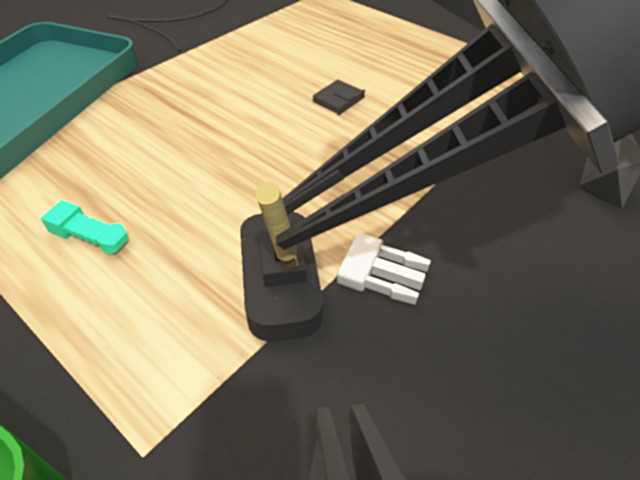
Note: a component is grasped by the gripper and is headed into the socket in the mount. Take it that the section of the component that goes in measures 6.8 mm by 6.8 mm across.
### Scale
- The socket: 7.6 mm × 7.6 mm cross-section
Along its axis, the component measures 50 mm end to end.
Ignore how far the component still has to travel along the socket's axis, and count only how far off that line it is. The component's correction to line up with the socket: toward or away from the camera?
Away
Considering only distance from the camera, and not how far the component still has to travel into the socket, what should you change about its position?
Move it farther from the camera
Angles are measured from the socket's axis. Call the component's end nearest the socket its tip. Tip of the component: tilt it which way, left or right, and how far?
10° to the left
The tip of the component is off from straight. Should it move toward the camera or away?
toward
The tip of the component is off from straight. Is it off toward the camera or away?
away
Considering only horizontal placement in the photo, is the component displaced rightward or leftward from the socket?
It's displaced rightward.
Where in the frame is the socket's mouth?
(282, 254)
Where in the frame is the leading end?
(290, 263)
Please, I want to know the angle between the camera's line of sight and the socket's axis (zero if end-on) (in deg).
40°
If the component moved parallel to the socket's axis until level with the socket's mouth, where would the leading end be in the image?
(291, 264)
